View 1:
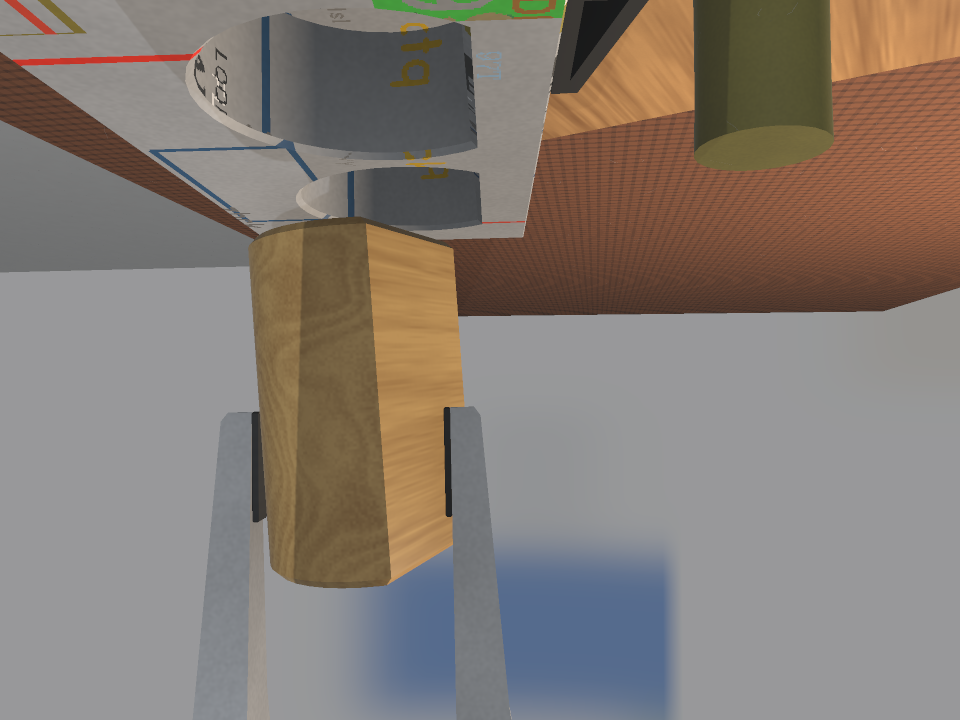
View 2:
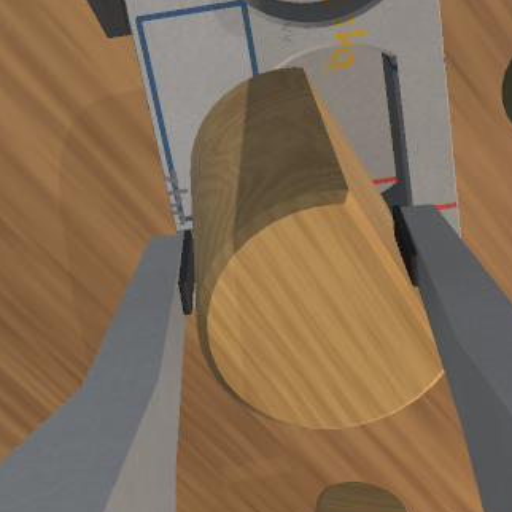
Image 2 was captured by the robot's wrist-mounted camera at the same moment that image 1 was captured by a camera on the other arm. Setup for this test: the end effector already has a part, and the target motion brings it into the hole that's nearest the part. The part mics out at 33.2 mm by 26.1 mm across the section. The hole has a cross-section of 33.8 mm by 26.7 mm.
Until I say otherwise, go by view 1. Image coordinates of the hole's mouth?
(413, 203)

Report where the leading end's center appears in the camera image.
(360, 238)

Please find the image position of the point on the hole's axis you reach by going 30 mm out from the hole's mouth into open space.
(416, 397)

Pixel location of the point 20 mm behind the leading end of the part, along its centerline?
(369, 367)

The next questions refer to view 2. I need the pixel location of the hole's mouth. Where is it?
(342, 148)

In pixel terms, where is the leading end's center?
(294, 165)

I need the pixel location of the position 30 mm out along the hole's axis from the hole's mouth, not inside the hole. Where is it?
(362, 219)

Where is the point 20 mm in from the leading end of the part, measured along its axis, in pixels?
(308, 218)

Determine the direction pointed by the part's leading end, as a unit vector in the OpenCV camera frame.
[-0.13, -0.47, 0.87]

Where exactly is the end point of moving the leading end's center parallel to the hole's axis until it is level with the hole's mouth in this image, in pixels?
(292, 155)

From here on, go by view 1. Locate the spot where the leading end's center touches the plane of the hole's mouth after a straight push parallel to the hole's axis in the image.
(359, 204)

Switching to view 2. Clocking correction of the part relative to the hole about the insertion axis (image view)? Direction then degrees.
CW 22 deg

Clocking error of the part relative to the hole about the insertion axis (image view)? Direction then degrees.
CCW 22 deg

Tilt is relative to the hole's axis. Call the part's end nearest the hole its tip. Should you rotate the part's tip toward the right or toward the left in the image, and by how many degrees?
Toward the right, 3°

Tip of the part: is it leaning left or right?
Left.

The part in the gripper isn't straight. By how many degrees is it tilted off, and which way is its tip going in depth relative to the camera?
3°, tip toward the camera

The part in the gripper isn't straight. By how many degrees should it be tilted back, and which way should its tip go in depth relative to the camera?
3°, tip away from the camera

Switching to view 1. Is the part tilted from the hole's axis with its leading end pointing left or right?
left

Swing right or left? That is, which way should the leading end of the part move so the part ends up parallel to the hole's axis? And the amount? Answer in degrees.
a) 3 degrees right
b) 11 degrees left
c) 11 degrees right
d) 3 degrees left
a
